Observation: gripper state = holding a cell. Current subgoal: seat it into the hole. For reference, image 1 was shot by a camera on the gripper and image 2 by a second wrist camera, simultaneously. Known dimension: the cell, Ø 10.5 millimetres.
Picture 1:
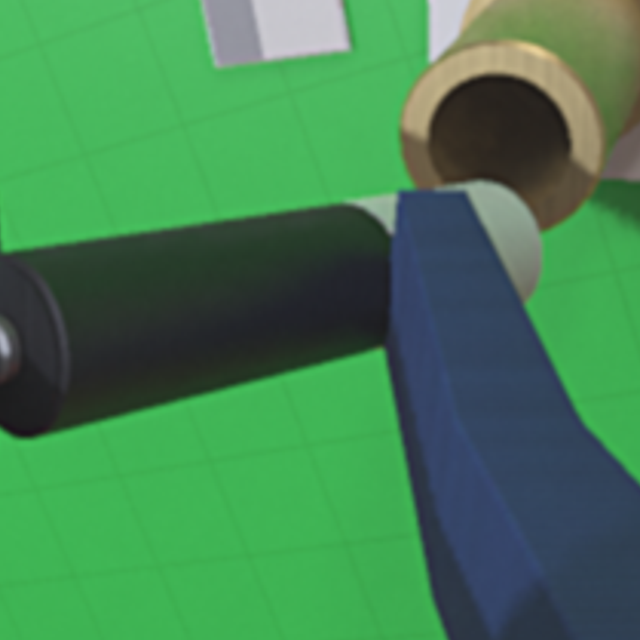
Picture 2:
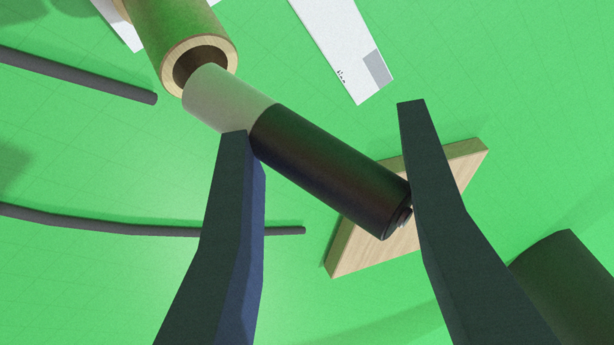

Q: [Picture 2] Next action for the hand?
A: Tilt the cell's tail end 25.0° left and 9.9° closer to the camera, pivoting on its leading end. Move the cell 1.7 mm right and 5.1 mm farther from the camera. Then push it straight in.
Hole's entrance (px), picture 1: x=498, y=143
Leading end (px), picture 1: x=487, y=250
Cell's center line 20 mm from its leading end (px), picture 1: x=306, y=287
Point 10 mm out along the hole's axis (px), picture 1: x=469, y=184
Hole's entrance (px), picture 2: x=200, y=69
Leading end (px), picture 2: x=200, y=87
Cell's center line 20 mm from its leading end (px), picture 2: x=284, y=140
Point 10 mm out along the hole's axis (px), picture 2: x=218, y=100
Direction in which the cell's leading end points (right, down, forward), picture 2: [-0.79, -0.52, 0.32]
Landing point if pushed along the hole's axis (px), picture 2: x=183, y=55
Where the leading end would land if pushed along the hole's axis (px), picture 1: x=513, y=205
